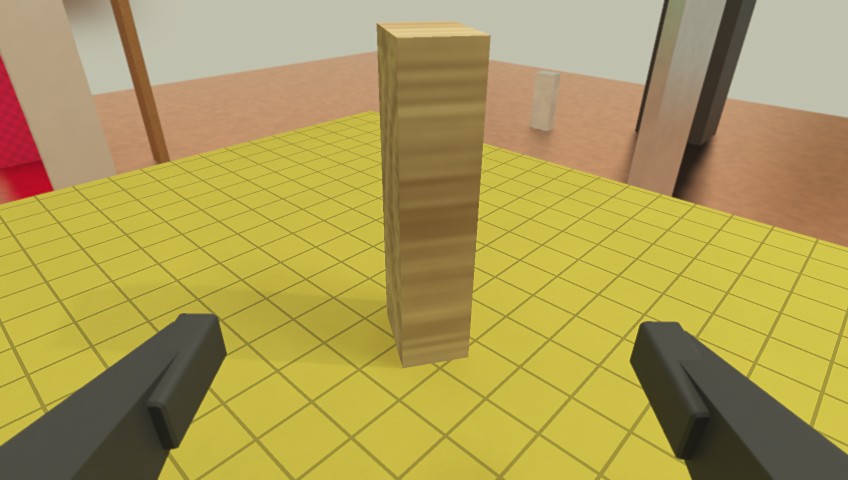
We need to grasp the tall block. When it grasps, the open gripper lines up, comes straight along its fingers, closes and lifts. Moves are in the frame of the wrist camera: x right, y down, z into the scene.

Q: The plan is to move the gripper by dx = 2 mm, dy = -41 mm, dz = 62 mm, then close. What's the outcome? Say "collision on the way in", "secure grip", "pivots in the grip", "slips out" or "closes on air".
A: secure grip
